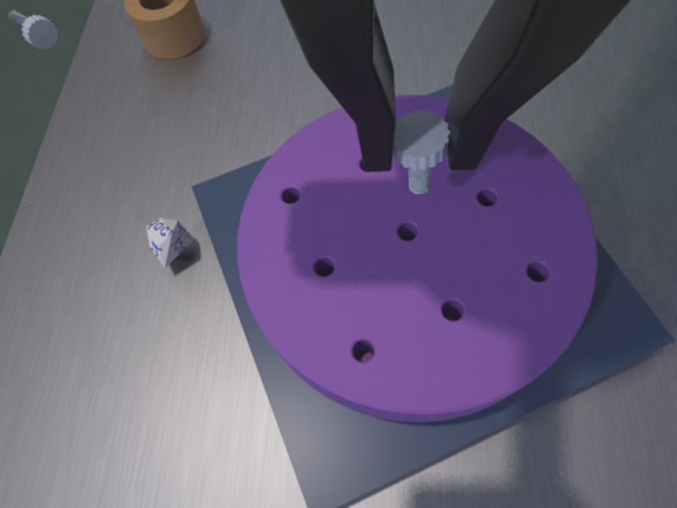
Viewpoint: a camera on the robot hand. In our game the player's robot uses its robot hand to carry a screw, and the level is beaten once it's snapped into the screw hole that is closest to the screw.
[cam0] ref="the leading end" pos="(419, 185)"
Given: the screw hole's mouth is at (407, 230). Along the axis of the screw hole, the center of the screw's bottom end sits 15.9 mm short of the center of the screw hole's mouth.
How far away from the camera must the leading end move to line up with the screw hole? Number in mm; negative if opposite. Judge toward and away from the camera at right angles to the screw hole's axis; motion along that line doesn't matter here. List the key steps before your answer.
Leading end at (419, 185), screw hole at (407, 230)
Gap along the axis ≈ 15.9 mm
Pushed straight in, it lands at (414, 213)
Its miss has a component of 18.3 px away from the camera
Scale that way ≈ 2.8 px/mm
Offset = 18.3 / 2.8 = 6.5 mm
So: -6.5

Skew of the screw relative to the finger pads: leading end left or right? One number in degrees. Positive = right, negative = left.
6

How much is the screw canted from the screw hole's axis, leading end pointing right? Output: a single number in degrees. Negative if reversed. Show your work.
Leading end at (419, 185)
20 mm back along its center line: (419, 141)
If it were straight, that would be at (426, 141)
The difference has a component of 6.6 px left
At about 4.06 px/mm, that's 6.6 / 4.06 = 1.6 mm
Its rear end leans asin(1.6 / 20) = 5° that way, so its leading end points right
So: 5

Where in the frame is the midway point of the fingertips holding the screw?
(418, 142)

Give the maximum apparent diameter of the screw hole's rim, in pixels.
20

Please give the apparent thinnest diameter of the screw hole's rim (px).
18

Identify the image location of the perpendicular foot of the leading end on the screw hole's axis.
(411, 204)
